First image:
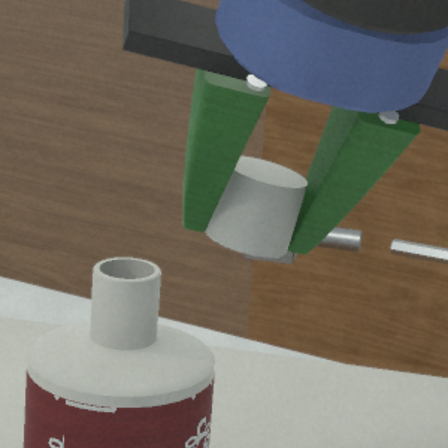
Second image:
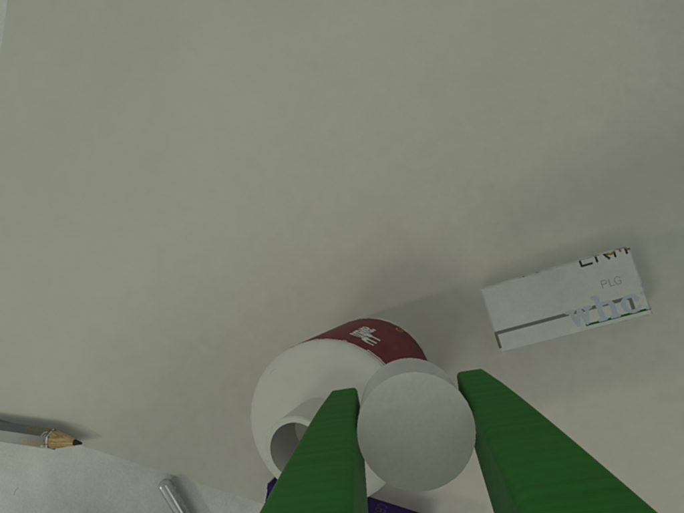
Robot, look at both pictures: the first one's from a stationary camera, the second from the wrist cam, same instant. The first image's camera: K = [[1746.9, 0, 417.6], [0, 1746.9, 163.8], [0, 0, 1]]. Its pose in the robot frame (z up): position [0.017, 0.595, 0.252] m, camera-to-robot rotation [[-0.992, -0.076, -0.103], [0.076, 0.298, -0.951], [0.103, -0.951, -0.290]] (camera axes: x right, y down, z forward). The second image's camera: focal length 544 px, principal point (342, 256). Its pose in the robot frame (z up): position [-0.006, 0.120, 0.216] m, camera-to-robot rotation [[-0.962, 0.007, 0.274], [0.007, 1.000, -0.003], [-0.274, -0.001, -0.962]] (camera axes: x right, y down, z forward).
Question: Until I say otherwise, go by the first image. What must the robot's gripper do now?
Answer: Tilt the held item's rear end 11.7 degrees left and 2.3 degrees closer to the camera, pivoting on its leading end. Shift the held item 30.2 mm left and 13.4 mm closer to the camera. Then slide it straight on.
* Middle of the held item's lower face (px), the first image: (245, 241)
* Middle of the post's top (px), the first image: (127, 268)
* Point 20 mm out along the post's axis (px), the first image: (131, 195)
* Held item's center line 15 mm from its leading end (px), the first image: (261, 189)
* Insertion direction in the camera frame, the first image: [-0.10, 0.95, 0.29]
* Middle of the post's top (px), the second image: (296, 450)
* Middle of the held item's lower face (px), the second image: (410, 407)
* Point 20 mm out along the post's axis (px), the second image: (263, 482)
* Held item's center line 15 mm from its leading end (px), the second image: (414, 424)
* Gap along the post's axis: 4.8 mm
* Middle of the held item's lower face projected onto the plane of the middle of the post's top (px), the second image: (413, 402)
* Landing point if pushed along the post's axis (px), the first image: (244, 257)
